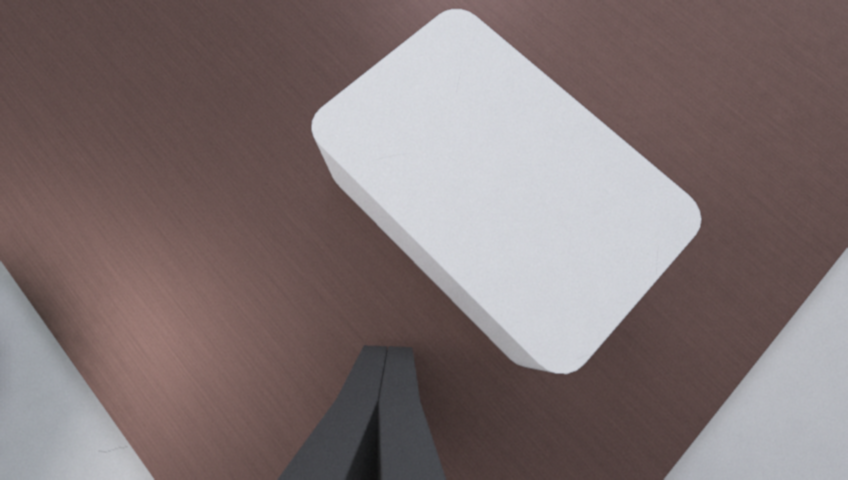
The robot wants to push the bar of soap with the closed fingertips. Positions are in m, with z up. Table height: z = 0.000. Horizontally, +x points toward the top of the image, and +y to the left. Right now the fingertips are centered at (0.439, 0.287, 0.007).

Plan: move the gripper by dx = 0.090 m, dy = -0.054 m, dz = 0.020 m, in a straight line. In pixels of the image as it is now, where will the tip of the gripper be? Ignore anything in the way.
(578, 55)

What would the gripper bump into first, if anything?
The bar of soap
